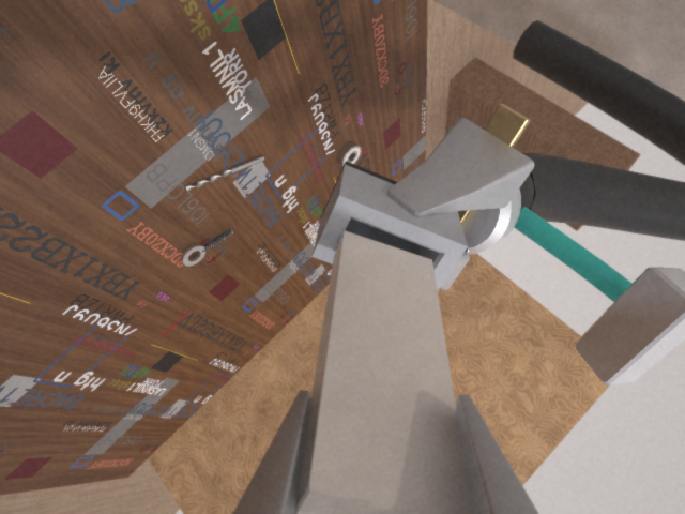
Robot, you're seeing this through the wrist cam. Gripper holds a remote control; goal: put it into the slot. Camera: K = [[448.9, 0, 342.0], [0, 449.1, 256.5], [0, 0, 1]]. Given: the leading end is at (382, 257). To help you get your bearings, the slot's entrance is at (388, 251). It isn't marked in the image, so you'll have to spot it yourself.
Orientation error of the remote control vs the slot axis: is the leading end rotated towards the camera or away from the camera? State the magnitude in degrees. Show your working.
Leading end at (382, 257)
50 mm back along its center line: (382, 344)
If it were straight, that would be at (382, 344)
The difference has a component of 0.0 px away from the camera
At about 2.26 px/mm, that's 0.0 / 2.26 = 0.0 mm
Its rear end leans asin(0.0 / 50) = 0° that way
=> 0°
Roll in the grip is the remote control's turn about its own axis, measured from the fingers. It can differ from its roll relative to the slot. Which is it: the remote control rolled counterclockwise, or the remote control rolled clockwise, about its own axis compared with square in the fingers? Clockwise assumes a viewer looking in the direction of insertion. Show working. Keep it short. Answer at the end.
Across its leading end, its midline runs from (340, 243) to (424, 270)
Square in the fingers, that would run from (338, 256) to (428, 257)
So it's rolled about 21° clockwise
=> clockwise
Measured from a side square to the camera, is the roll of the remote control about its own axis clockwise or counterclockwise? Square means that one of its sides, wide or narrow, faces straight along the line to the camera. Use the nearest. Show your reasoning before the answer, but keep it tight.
Across its leading end, its midline runs from (340, 243) to (424, 270)
Square to the camera, that would run from (338, 257) to (428, 257)
So it's rolled about 22° clockwise
=> clockwise
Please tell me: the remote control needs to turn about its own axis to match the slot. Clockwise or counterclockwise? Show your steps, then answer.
Across its leading end, its midline runs from (340, 243) to (424, 270)
Matched to the slot, that would run from (341, 241) to (423, 272)
So it's rolled about 3° counterclockwise
=> clockwise
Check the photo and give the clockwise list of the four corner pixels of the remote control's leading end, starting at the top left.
(345, 231), (430, 259), (418, 281), (335, 254)
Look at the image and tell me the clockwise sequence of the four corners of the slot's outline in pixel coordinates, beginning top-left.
(350, 219), (440, 254), (422, 281), (336, 248)
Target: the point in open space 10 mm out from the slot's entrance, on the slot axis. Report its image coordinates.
(388, 265)
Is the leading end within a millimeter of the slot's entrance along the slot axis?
no
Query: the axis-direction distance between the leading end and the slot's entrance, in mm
3.0 mm
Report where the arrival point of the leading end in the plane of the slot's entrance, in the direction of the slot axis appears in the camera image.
(382, 253)
